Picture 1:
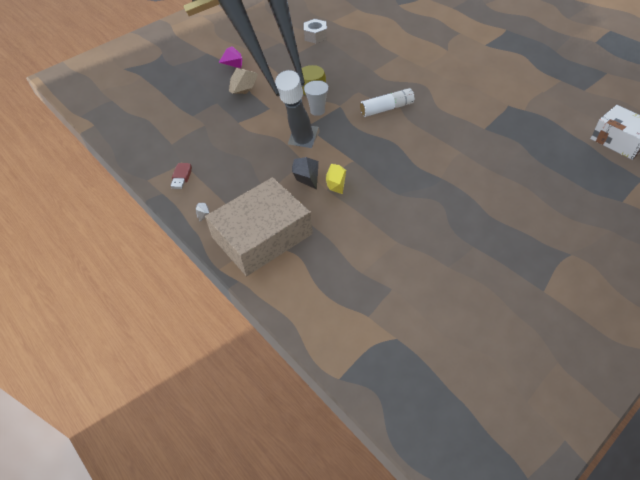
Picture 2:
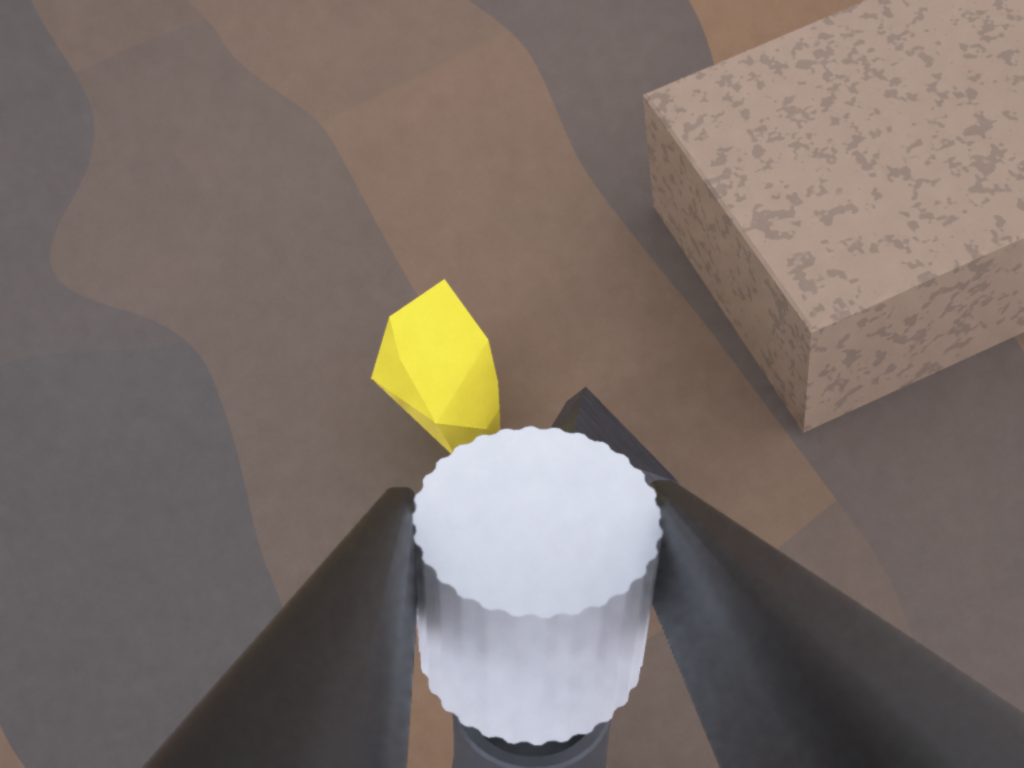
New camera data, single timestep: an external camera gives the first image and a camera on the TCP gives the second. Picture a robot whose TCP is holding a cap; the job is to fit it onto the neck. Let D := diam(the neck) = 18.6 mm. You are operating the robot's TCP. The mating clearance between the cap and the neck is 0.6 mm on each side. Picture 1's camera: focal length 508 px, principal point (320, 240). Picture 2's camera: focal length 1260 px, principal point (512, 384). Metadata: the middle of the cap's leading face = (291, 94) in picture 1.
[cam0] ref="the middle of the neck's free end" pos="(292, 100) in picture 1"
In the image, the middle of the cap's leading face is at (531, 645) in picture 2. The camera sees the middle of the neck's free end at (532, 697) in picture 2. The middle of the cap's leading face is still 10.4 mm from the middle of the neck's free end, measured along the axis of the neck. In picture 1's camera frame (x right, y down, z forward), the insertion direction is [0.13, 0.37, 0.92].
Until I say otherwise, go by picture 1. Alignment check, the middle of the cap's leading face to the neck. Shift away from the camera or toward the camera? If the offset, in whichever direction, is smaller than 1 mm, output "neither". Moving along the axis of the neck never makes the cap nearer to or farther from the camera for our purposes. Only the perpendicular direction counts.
neither
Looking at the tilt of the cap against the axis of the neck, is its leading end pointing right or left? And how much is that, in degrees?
0 deg
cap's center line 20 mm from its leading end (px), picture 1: (287, 81)
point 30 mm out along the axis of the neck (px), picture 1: (287, 81)
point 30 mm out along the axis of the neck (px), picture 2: (540, 528)
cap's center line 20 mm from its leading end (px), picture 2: (536, 526)
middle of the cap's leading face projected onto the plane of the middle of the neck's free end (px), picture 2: (528, 697)
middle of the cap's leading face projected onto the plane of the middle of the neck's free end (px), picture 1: (293, 100)
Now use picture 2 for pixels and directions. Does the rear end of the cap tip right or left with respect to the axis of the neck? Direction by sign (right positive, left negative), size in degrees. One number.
0
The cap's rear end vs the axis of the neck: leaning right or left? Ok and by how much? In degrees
0 deg
